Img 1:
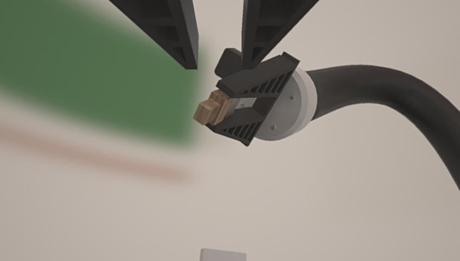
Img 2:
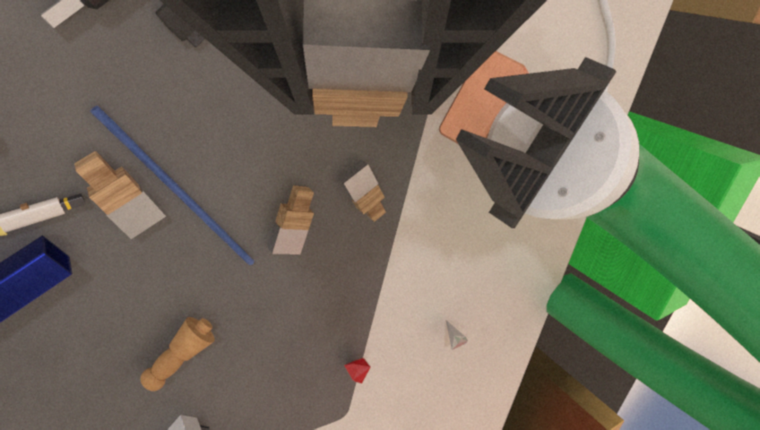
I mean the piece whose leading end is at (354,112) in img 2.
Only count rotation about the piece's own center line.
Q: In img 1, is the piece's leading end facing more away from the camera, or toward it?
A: toward
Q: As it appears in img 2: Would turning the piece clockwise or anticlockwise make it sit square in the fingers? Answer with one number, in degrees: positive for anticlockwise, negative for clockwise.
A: 0.0
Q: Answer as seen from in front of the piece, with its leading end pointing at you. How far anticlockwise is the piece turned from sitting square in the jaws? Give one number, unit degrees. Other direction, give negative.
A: 0.0
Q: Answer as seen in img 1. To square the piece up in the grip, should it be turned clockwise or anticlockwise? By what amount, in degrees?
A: 0.0°
